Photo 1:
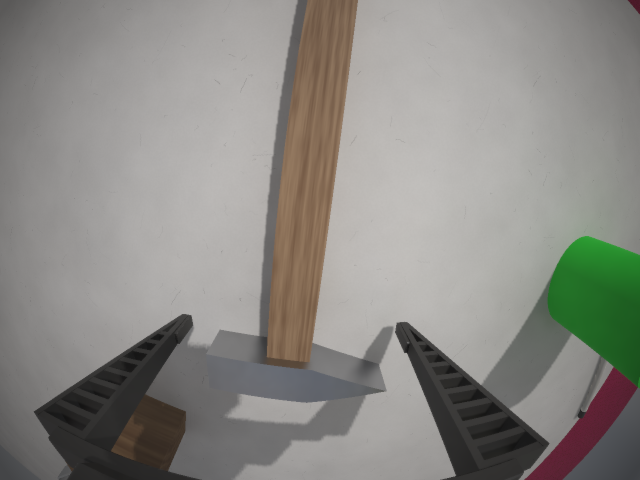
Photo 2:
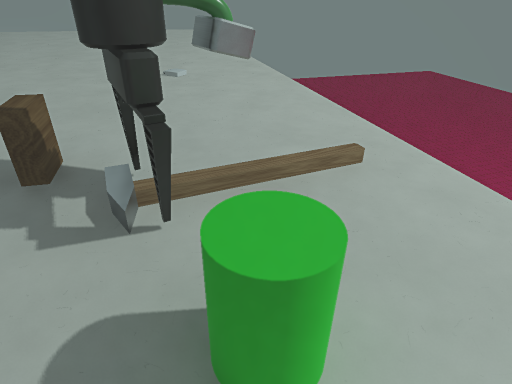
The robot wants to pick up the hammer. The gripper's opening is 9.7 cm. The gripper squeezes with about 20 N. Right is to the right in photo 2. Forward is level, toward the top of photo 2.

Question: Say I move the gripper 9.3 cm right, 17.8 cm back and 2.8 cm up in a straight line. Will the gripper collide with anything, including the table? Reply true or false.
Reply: true
